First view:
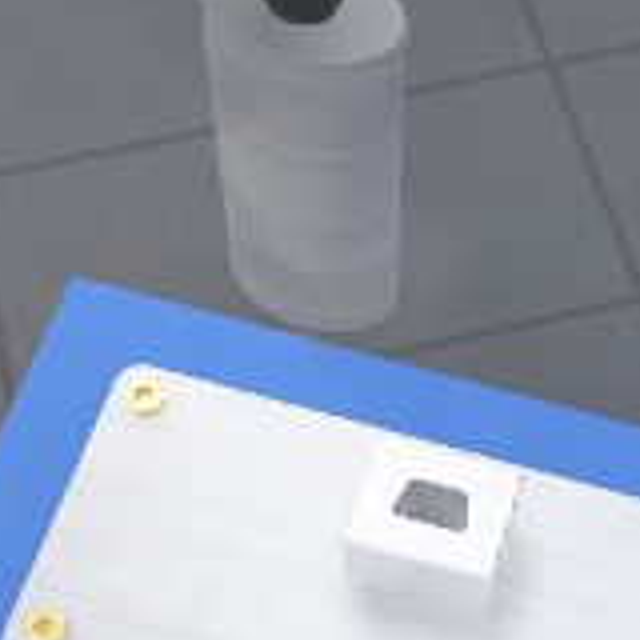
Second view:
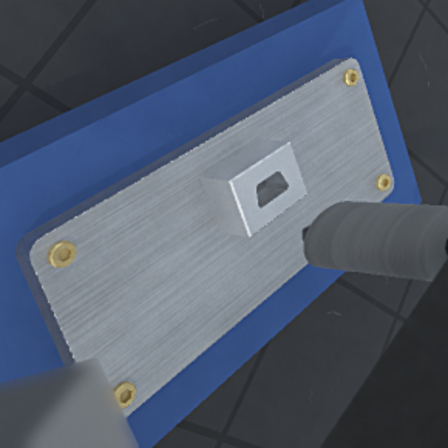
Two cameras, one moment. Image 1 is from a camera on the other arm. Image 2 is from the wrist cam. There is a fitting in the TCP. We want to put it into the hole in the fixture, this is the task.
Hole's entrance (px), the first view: [433, 504]
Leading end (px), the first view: [317, 334]
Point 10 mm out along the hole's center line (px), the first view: [435, 464]
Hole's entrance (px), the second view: [271, 188]
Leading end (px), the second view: [308, 231]
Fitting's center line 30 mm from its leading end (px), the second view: [408, 239]
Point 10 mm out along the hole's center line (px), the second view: [297, 191]
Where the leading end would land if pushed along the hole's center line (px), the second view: [225, 217]
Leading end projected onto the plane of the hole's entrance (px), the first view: [328, 471]
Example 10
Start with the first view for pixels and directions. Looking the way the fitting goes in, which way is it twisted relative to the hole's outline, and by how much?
Clockwise, 7°
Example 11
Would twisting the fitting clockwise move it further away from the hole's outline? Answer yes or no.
Yes
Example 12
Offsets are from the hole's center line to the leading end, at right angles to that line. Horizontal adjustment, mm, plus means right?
13 mm
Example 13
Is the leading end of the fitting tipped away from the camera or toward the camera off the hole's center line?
Toward
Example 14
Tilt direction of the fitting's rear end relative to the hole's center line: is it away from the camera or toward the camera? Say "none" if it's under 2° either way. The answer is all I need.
Away
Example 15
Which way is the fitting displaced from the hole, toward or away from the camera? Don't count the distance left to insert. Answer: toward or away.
away
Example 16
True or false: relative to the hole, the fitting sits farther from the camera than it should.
True
